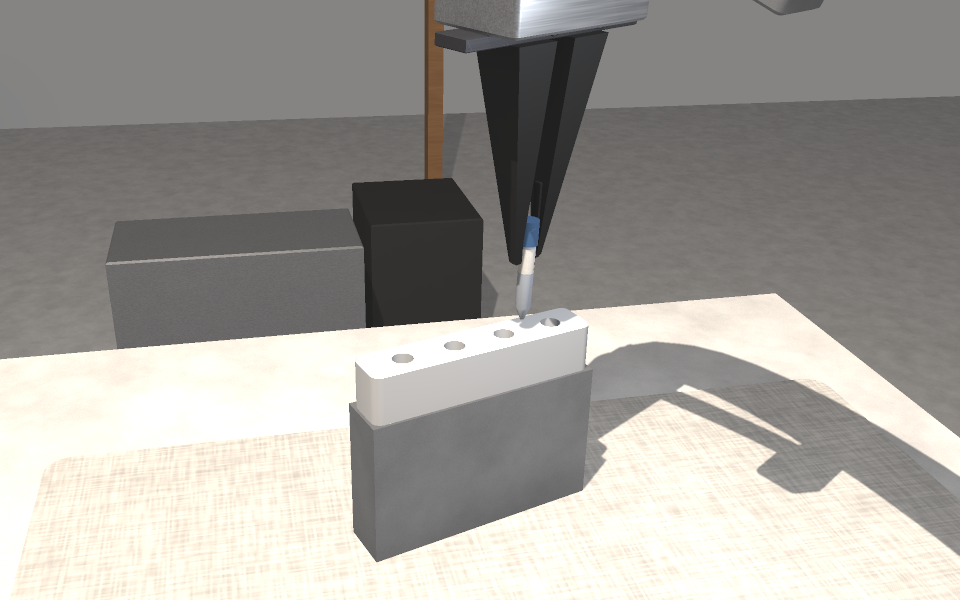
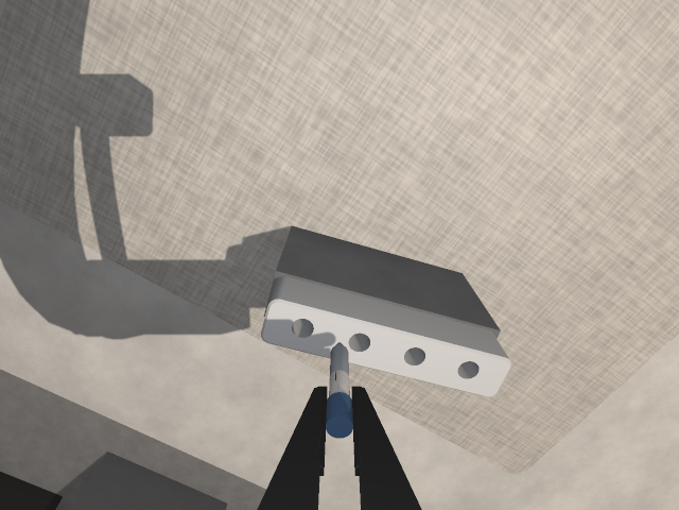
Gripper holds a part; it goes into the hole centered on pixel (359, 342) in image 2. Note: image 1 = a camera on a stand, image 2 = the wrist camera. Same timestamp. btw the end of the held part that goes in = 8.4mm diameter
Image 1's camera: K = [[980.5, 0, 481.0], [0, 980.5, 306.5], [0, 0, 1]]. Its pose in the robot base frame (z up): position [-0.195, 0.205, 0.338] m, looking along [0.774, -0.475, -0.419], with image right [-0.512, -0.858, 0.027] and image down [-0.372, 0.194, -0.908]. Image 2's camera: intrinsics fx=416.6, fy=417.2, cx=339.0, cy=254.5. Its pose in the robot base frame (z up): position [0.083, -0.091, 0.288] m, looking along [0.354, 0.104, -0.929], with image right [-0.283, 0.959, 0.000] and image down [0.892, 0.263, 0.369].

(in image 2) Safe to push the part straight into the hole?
Not yet. Swing the part's rear end 2° away from the camera, pivoting on its tip. Move the part 10.0 mm right and 3.9 mm away from the camera. Then push it straight in.
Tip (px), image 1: [521, 318]
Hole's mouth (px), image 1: [503, 333]
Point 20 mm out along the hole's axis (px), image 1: [505, 299]
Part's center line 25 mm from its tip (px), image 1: [525, 275]
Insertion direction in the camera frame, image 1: [-0.03, 0.91, 0.42]
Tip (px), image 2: [339, 344]
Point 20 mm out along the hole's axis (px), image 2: [361, 367]
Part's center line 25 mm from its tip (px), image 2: [339, 375]
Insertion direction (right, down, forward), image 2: [0.00, -0.37, 0.93]
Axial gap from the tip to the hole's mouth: 6.5 mm
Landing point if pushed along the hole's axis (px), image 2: [339, 336]
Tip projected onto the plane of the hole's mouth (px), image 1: [521, 329]

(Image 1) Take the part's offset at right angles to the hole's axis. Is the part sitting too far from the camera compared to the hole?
Yes

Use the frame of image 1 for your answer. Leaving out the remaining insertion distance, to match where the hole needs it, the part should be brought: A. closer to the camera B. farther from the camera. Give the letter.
A
